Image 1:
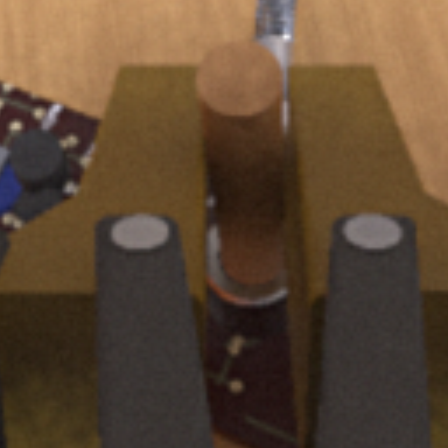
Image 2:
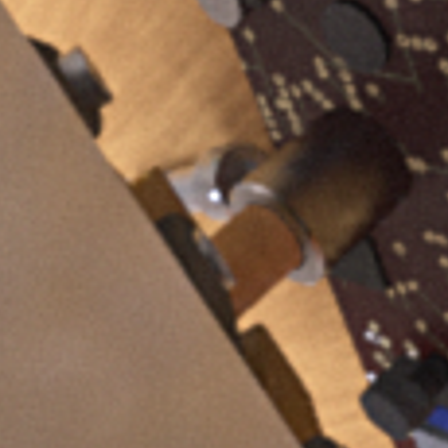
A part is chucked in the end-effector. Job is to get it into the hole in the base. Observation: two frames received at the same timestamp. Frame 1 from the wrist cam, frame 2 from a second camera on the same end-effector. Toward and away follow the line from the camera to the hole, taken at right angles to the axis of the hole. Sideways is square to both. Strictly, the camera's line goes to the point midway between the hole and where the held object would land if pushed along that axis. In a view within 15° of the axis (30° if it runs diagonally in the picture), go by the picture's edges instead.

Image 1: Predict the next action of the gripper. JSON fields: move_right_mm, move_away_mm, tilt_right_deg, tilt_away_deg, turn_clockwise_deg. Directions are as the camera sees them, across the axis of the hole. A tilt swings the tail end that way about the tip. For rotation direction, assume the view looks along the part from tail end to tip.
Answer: {"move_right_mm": -0.2, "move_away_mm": 0.0, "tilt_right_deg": 0, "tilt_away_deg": 0, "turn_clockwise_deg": 0}
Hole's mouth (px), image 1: x=251, y=254
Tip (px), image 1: x=253, y=253
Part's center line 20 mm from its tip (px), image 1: x=247, y=184
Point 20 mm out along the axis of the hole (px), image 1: x=246, y=185
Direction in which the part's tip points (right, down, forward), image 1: [0.05, 0.52, 0.85]
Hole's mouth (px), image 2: x=273, y=236
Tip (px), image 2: x=271, y=236
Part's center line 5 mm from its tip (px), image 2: x=236, y=267
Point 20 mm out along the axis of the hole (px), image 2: x=127, y=365
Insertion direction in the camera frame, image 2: [0.69, -0.58, 0.43]
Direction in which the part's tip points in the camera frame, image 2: [0.69, -0.58, 0.43]
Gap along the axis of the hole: 0.2 mm
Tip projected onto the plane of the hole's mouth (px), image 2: x=272, y=235
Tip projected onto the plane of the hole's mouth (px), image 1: x=253, y=254
